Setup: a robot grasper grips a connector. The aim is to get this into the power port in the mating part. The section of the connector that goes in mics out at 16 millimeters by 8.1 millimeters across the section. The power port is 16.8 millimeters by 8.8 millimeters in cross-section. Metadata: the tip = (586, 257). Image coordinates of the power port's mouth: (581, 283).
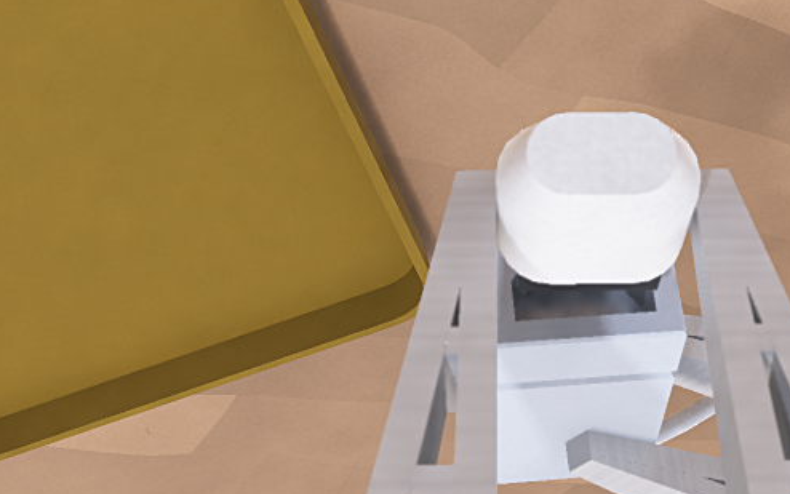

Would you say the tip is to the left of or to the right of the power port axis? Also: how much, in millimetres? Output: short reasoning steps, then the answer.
Tip at (586, 257), power port at (581, 283)
Gap along the axis ≈ 6.1 mm
Pushed straight in, it lands at (582, 284)
Its miss has a component of 0.3 px right
Scale that way ≈ 8.42 px/mm
Offset = 0.3 / 8.42 = 0.0 mm
Answer: 0.0 mm
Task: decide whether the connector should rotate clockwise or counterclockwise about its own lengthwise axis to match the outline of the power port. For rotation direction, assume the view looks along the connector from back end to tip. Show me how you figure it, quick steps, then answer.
Across its tip, its midline runs from (516, 258) to (655, 257)
Matched to the power port, that would run from (516, 263) to (655, 251)
So it's rolled about 5° clockwise
Answer: counterclockwise
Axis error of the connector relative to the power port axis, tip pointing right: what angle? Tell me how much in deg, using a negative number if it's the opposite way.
0
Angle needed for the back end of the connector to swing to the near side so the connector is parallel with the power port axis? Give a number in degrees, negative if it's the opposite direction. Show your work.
If it were straight, the connector would be seen about 31° from end-on
It's seen about 19° from end-on
Its back end leans 31 - 19 = 12° to the near side, so its tip points to the far side
Answer: -12
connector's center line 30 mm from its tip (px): (601, 158)
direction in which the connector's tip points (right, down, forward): [-0.03, 0.38, 0.92]
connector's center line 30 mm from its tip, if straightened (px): (609, 101)
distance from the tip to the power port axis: 0.0 mm
